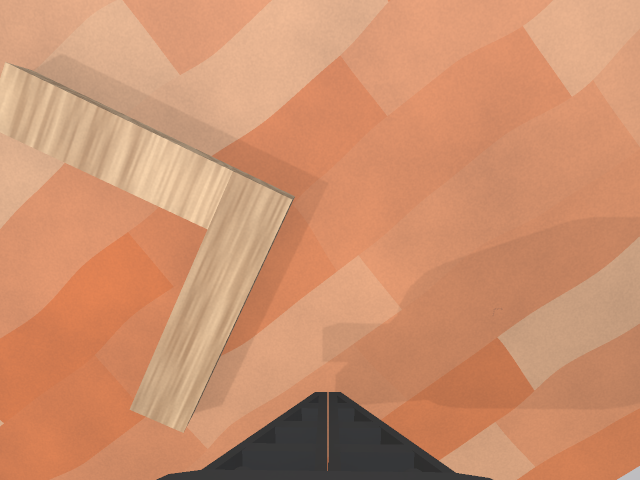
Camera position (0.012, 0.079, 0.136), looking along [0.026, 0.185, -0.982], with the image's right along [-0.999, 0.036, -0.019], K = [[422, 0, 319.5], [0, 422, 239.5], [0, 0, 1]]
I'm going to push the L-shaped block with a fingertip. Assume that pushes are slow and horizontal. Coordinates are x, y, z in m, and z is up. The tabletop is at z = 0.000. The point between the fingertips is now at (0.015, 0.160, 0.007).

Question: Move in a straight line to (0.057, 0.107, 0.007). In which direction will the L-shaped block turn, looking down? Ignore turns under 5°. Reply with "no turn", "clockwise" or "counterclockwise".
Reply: no turn
